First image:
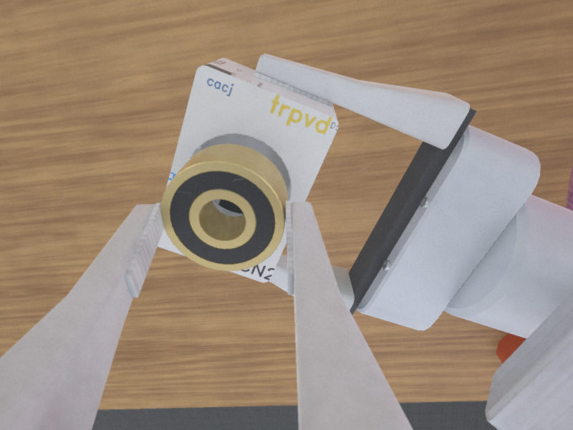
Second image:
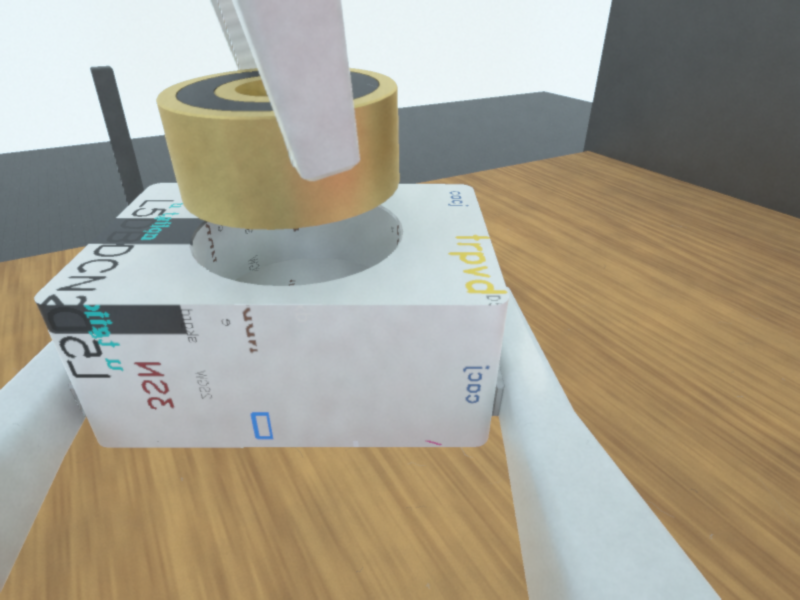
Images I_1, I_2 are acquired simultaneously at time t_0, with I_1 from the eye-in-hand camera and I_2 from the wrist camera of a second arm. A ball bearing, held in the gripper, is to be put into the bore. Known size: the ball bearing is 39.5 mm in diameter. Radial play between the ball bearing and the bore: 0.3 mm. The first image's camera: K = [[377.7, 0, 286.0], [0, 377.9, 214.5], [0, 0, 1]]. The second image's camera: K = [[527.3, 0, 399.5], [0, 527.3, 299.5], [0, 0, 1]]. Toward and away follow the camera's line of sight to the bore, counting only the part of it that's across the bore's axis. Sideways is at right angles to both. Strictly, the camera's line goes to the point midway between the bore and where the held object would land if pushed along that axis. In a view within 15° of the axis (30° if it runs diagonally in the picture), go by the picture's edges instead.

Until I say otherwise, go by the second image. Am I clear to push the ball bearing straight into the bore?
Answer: Yes. It's lined up and straight, so guide it straight in.
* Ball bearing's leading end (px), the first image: [232, 197]
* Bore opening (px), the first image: [237, 186]
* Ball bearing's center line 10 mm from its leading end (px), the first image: [226, 210]
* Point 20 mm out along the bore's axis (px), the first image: [227, 209]
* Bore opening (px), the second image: [299, 231]
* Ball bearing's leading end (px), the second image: [293, 183]
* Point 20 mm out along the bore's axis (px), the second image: [288, 127]
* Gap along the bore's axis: 9.8 mm
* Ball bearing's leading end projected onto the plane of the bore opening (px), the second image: [298, 230]
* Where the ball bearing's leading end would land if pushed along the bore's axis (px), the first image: [237, 187]

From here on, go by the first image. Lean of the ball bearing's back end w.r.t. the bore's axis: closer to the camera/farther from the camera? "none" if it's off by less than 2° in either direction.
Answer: none
